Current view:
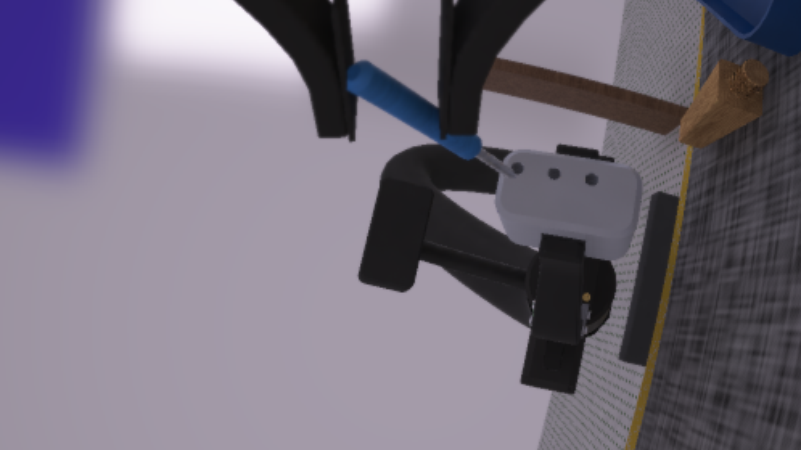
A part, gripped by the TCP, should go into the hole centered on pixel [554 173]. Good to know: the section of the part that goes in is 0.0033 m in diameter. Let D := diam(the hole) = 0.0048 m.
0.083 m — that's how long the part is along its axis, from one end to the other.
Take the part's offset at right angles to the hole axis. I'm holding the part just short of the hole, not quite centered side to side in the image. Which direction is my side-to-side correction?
Rightward.

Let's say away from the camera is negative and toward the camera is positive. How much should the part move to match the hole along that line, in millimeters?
-10.5 mm

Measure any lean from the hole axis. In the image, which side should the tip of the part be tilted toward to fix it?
Left
